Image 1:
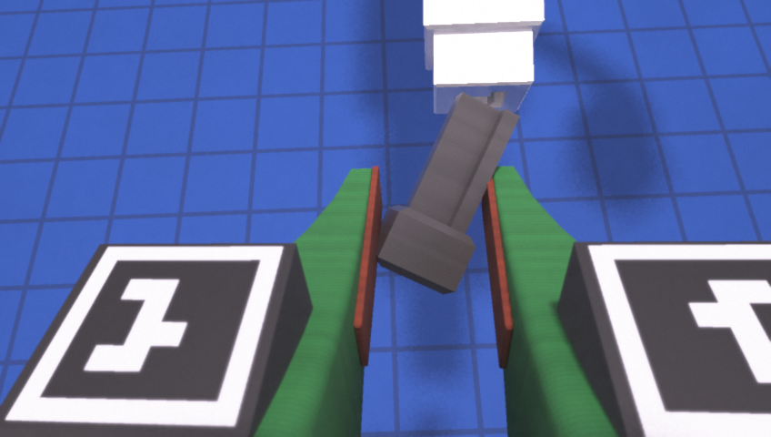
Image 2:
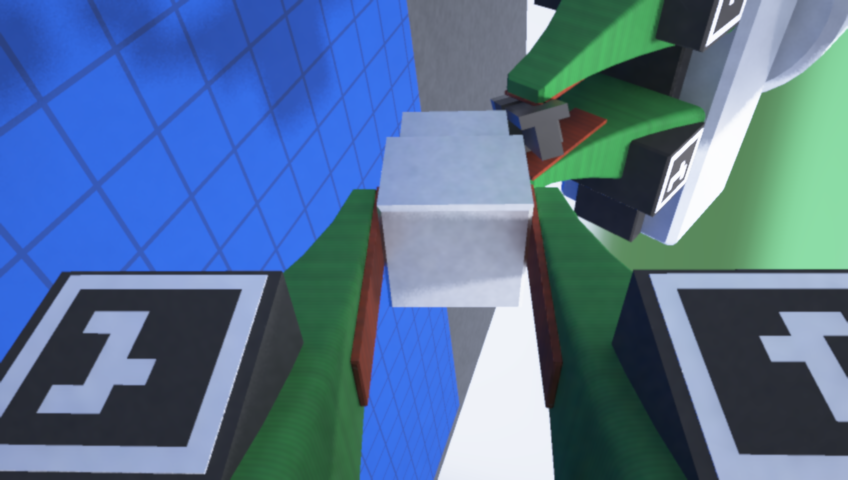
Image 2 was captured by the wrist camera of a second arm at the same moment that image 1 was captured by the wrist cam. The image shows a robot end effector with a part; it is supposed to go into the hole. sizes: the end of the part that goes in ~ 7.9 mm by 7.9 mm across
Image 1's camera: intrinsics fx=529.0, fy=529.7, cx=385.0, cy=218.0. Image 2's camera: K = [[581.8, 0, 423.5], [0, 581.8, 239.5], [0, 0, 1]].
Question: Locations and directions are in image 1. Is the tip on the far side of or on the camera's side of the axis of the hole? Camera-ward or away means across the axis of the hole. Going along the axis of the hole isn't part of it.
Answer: camera's side

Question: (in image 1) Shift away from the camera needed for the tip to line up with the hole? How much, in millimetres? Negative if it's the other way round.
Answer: 15.2

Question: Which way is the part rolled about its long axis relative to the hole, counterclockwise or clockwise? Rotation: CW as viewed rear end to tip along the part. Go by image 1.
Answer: clockwise

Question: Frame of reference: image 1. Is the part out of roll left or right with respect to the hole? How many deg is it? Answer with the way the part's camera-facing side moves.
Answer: right, 14 degrees

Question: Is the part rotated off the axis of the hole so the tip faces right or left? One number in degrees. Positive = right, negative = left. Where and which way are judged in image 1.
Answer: 26
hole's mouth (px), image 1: (479, 100)
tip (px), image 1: (484, 107)
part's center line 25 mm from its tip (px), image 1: (408, 271)
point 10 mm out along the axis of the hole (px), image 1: (480, 159)
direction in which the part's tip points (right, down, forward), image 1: [0.42, -0.91, 0.00]
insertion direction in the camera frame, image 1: [0.00, -1.00, 0.09]
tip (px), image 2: (548, 134)
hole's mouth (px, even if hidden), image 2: (454, 152)
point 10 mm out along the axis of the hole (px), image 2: (454, 118)
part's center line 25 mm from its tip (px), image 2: (523, 117)
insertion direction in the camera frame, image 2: [-0.03, 0.68, -0.73]
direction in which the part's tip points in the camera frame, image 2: [0.00, 0.31, -0.95]
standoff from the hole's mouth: 5.8 mm
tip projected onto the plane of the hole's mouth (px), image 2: (552, 155)
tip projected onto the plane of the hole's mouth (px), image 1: (483, 66)

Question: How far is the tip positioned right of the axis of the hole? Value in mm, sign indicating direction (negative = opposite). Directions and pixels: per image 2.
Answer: 14.9

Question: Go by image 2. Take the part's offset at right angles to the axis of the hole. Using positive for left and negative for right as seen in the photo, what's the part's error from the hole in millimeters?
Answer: -14.9 mm

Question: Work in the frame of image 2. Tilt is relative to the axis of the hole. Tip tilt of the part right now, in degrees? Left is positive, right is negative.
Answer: -6°

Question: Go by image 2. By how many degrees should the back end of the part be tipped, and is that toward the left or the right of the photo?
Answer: 6°, toward the right.
